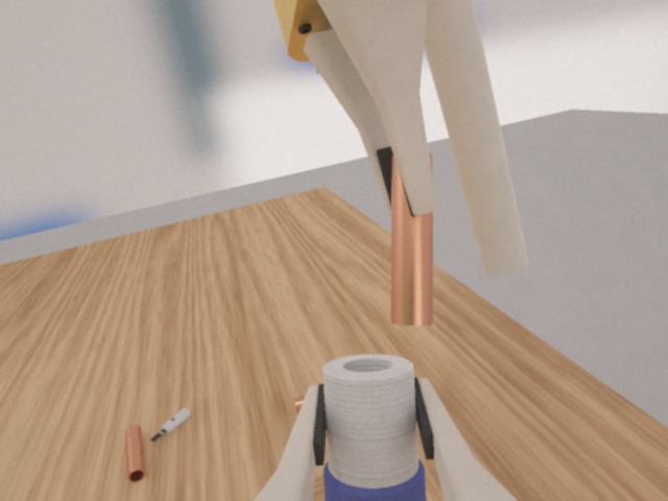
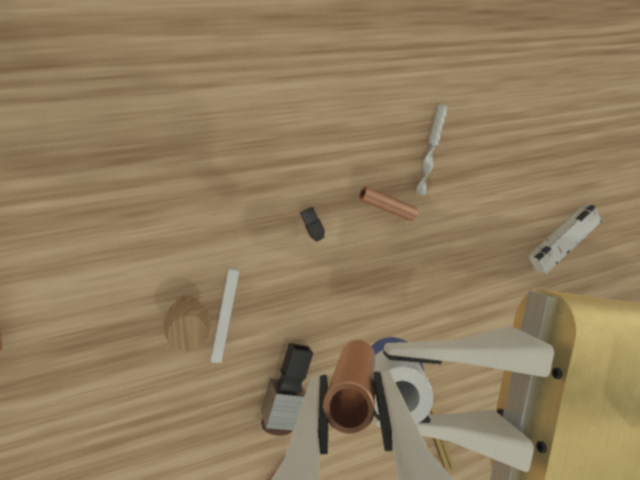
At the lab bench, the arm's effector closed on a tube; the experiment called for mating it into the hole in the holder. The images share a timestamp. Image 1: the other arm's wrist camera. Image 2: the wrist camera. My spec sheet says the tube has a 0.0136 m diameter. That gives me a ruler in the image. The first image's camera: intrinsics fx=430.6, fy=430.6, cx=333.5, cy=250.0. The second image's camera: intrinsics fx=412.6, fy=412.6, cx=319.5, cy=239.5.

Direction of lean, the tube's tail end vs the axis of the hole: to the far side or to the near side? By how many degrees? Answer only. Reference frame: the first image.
far side, 5°
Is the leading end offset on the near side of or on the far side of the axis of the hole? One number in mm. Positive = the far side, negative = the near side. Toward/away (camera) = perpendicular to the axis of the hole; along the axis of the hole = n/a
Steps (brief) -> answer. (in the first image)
The first image: leading end at [412, 323], hole at [367, 364]
The second image: leading end at [357, 357], hole at [402, 397]
Let g be the gap along the axis, d the offset away from the first image's camera, and s the offset to the right in the first image
s ≈ 13.9 mm
In the first image it looks 12.5 mm out along the axis: 0.97 g + 0.26 d - 0.02 s = 12.5
In the second image it looks -11.8 mm across the axis (right is positive): -0.85 d + 0.52 s = -11.8
Solving: g = 7.2 mm, d = 22.4 mm
=> 22.4
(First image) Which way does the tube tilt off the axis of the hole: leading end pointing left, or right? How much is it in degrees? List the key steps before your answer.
Leading end at [412, 323]
30 mm back along its center line: [412, 232]
If it were straight, that would be at [406, 231]
The difference has a component of 5.5 px right
At about 3.08 px/mm, that's 5.5 / 3.08 = 1.8 mm
Its tail end leans asin(1.8 / 30) = 3° that way, so its leading end points left
=> left, 3°
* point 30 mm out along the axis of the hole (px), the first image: [361, 257]
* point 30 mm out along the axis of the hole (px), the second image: [414, 434]
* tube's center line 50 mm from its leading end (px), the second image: [350, 400]
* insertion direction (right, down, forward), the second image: [0.06, -0.04, 1.00]
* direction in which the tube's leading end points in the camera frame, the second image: [0.13, 0.04, 0.99]
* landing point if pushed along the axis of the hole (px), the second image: [357, 351]
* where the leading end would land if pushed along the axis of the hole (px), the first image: [413, 345]
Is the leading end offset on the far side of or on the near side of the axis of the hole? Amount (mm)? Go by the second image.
near side, 22.3 mm
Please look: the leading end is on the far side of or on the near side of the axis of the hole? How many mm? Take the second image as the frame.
near side, 22.3 mm
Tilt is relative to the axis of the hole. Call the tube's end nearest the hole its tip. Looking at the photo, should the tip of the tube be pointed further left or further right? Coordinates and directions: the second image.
It should be pointed further left.
